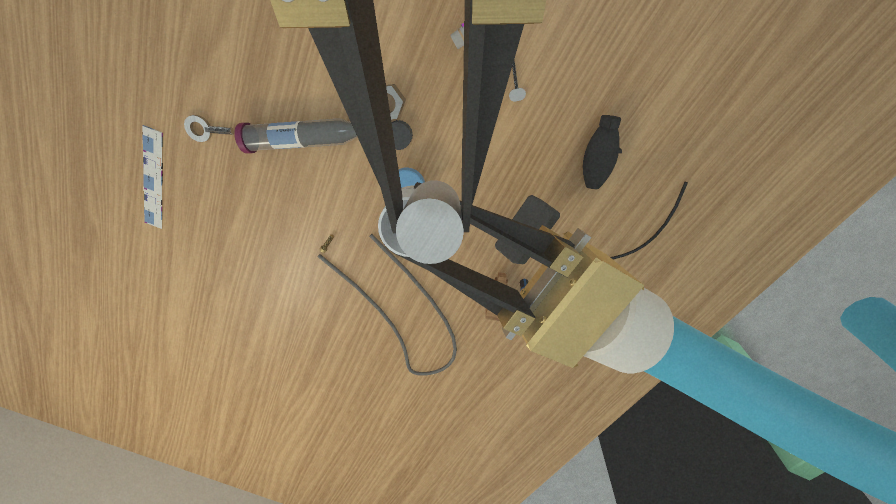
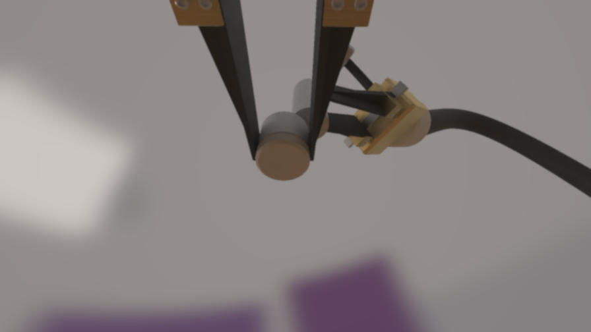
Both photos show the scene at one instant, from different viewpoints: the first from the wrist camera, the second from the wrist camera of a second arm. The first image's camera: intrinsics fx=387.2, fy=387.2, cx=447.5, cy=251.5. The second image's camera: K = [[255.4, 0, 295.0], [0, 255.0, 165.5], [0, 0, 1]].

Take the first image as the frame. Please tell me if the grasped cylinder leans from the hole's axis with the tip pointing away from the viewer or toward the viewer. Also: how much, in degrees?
Away, 2°
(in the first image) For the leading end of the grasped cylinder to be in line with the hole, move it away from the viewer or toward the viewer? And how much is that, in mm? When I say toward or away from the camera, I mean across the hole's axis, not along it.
Away, 15.8 mm
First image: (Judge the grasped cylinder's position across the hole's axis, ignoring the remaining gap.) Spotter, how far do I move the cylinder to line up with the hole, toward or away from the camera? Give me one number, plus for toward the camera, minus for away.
-15.8 mm
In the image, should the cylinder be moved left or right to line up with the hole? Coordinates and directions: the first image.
Left
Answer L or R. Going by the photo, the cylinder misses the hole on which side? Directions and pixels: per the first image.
R
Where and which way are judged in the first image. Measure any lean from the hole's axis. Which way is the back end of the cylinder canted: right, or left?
It's canted left.
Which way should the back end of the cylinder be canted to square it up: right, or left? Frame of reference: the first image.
It should be canted right.
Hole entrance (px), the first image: (409, 228)
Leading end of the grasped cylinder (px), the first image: (434, 206)
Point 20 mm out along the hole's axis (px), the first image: (406, 238)
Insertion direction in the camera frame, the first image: [-0.02, -0.35, 0.94]
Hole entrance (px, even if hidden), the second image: (284, 132)
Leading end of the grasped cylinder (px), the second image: (309, 124)
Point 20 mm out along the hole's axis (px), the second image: (285, 118)
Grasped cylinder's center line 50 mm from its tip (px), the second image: (309, 96)
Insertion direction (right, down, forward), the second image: [-0.01, 0.67, -0.74]
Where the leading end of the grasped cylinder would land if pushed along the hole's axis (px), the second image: (309, 126)
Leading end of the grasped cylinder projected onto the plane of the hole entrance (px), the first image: (434, 205)
